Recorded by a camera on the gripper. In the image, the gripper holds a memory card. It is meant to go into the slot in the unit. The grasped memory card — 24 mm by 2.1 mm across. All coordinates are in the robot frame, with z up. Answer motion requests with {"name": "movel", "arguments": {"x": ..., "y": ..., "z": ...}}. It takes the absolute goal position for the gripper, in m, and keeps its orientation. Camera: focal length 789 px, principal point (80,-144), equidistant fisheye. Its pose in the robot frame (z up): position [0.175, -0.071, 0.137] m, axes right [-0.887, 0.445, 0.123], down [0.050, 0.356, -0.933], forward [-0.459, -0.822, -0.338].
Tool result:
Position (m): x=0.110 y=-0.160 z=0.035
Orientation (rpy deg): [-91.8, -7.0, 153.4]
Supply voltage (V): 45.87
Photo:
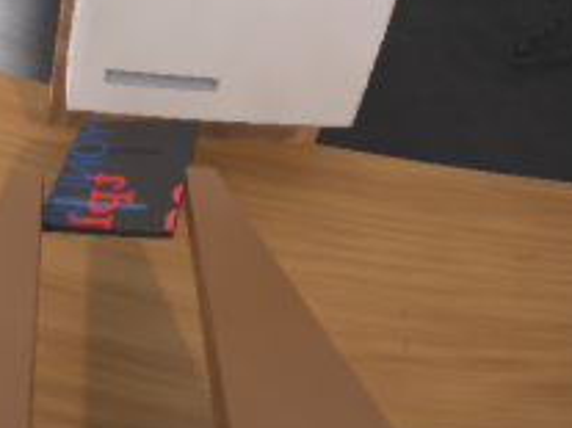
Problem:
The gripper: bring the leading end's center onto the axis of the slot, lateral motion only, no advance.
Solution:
{"name": "movel", "arguments": {"x": 0.105, "y": -0.157, "z": 0.035}}
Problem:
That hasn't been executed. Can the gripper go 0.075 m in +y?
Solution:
{"name": "movel", "arguments": {"x": 0.110, "y": -0.085, "z": 0.035}}
